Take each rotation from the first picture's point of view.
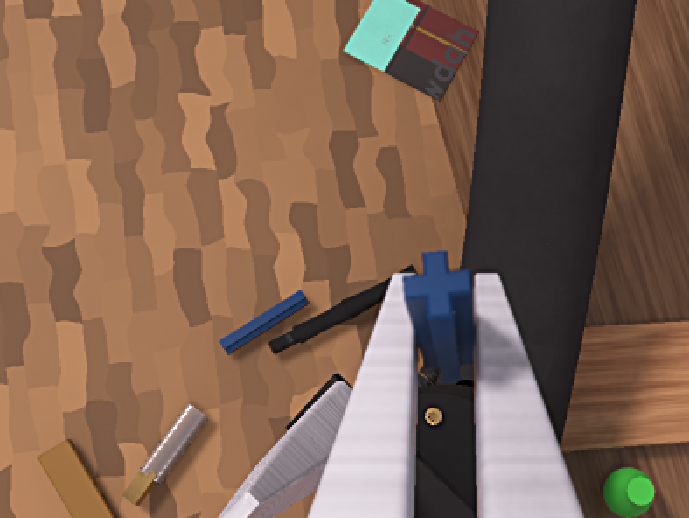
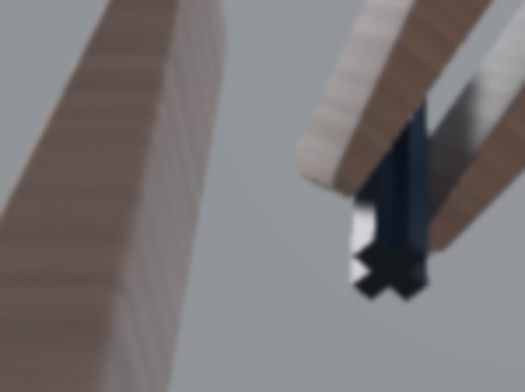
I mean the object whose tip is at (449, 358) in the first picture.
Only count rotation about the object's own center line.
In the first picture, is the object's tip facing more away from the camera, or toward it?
Away

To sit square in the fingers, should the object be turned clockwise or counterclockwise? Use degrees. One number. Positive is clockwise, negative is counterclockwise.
6

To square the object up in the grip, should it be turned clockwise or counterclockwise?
Clockwise
